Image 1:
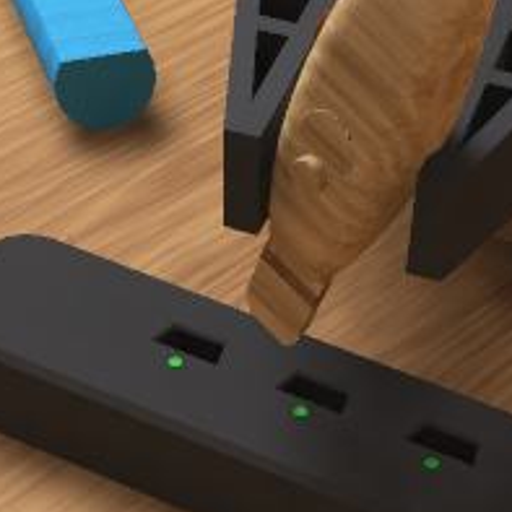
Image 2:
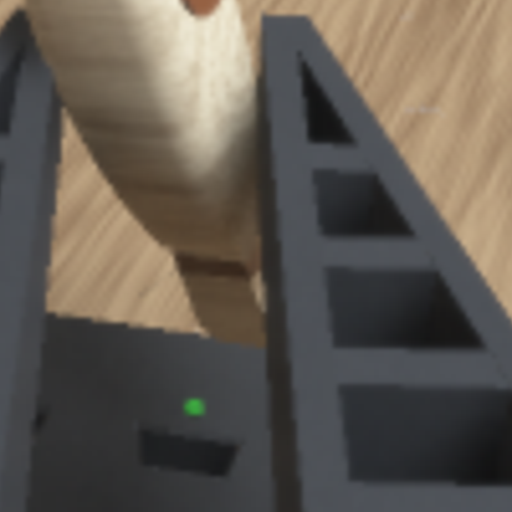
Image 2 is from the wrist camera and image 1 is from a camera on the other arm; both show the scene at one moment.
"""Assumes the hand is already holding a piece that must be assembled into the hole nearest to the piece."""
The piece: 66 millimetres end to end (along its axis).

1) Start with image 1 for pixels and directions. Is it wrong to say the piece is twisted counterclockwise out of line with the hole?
Yes

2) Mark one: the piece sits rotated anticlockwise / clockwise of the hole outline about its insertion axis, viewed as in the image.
clockwise

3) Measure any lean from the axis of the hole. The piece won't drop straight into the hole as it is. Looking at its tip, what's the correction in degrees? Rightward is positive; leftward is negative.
+16°

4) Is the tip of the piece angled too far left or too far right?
Too far left

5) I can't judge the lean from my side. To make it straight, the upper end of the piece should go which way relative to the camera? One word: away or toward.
away

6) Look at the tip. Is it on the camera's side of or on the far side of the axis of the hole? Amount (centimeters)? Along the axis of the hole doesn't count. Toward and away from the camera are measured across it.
Camera's side, 0.17 cm

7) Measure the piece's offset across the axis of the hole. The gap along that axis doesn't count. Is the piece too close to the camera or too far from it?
Too close

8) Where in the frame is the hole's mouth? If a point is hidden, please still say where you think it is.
(317, 391)

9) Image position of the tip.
(273, 324)

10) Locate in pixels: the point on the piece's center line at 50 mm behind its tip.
(399, 51)

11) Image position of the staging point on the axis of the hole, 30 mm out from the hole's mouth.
(328, 228)

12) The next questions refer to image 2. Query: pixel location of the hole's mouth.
(186, 450)

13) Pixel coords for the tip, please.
(247, 334)

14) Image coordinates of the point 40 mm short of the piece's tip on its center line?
(140, 32)

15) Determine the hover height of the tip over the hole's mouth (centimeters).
1.40 cm

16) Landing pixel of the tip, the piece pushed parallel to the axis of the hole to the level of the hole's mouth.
(241, 424)

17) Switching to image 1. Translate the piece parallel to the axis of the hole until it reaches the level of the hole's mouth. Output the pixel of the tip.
(271, 396)

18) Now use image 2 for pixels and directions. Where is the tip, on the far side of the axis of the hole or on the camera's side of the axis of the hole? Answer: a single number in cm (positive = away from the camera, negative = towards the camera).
0.40

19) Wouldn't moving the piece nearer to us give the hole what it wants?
Yes

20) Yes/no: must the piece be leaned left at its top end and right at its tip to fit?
no

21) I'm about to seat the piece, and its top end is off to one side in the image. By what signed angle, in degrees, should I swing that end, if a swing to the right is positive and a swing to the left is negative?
17°
